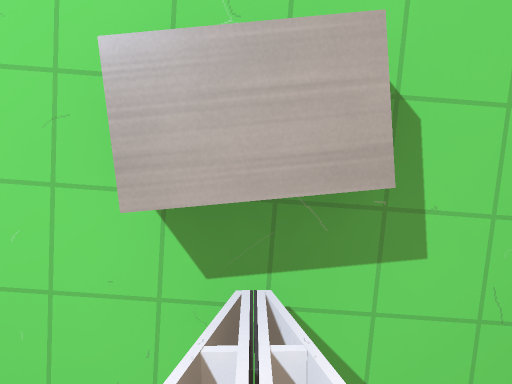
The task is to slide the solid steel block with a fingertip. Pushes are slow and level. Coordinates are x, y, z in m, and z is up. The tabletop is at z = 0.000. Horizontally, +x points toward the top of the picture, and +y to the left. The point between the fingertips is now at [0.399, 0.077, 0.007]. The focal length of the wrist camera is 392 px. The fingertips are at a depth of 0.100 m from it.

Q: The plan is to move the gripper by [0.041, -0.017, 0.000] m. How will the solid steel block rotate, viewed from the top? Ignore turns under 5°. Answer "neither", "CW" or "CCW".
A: CCW

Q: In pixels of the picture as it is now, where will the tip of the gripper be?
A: [325, 155]

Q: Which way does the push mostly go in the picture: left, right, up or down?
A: up

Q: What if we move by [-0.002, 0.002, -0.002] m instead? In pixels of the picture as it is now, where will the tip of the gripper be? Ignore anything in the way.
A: [246, 321]

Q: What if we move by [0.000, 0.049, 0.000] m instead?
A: [59, 317]
